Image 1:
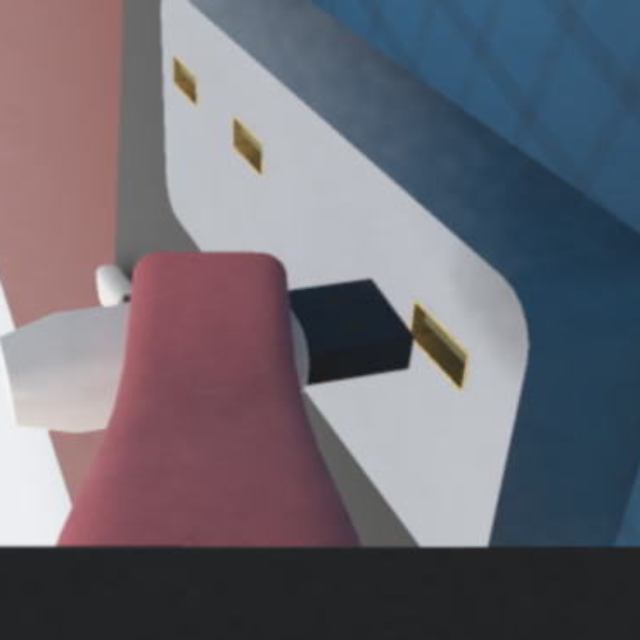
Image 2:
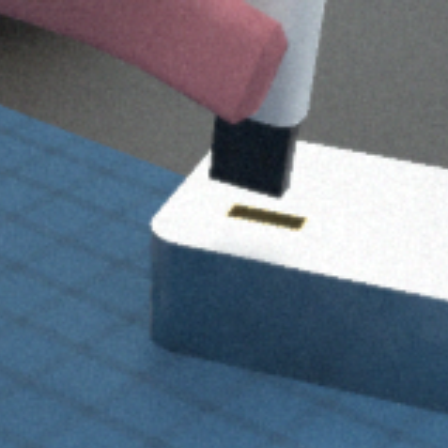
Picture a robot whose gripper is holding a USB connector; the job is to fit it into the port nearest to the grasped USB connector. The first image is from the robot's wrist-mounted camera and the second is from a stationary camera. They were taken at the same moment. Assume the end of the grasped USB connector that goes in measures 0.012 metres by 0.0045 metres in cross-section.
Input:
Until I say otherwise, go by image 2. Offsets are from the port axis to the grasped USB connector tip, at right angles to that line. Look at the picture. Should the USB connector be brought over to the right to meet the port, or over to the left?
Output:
right
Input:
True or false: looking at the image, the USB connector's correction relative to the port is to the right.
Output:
True
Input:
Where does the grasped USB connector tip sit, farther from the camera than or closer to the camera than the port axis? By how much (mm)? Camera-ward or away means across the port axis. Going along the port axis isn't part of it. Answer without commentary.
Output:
closer, 4.9 mm
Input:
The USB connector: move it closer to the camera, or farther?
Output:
Farther
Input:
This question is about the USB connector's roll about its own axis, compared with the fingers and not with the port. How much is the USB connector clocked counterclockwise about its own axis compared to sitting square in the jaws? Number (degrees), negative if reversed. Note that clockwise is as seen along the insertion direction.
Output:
0
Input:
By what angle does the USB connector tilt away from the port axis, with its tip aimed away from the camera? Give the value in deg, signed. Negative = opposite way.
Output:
1
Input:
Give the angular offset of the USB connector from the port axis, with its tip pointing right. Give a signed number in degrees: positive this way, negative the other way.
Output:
-4
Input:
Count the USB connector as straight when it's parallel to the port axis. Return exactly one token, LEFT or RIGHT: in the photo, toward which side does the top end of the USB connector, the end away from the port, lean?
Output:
RIGHT
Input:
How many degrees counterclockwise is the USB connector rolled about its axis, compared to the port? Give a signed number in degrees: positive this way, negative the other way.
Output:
-2
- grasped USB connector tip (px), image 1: (390, 322)
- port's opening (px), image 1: (437, 344)
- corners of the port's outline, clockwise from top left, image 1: (415, 301), (467, 355), (461, 390), (410, 335)
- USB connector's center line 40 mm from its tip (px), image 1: (24, 378)
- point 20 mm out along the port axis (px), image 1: (278, 378)
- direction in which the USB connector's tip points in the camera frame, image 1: [0.96, -0.17, 0.24]
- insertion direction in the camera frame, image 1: [0.93, -0.22, 0.29]
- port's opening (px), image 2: (266, 217)
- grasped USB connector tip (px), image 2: (248, 184)
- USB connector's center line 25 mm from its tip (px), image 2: (270, 21)
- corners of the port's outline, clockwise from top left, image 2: (235, 203), (307, 218), (299, 231), (225, 216)
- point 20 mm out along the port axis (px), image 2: (275, 93)
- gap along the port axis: 7.6 mm
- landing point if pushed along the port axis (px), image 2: (245, 230)
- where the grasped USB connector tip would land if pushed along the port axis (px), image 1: (451, 310)
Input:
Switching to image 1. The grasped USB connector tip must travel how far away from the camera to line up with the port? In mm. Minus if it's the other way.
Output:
4.6
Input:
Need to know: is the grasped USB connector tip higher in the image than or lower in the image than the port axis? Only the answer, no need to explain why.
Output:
higher
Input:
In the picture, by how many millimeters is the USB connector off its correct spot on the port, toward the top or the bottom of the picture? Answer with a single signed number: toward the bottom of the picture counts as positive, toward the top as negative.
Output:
-3.5 mm
